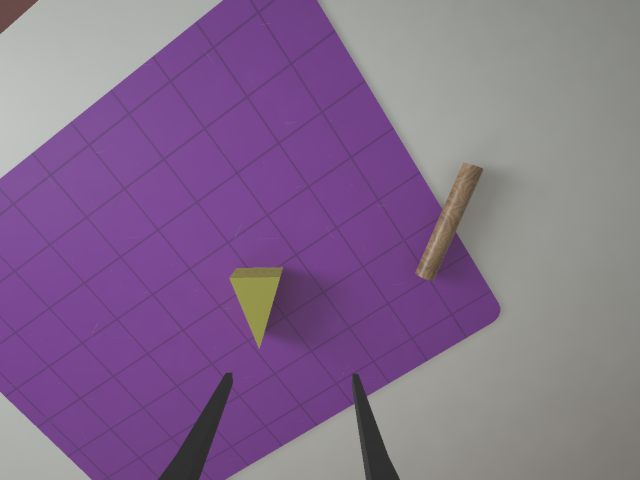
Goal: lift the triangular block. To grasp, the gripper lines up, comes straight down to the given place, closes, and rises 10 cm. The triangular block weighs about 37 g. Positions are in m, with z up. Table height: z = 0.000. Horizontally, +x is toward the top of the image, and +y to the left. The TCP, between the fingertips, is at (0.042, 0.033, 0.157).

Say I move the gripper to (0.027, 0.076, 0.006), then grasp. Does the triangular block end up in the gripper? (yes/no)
yes

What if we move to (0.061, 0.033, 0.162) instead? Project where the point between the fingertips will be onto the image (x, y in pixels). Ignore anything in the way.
(289, 350)

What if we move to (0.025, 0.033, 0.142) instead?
(294, 388)
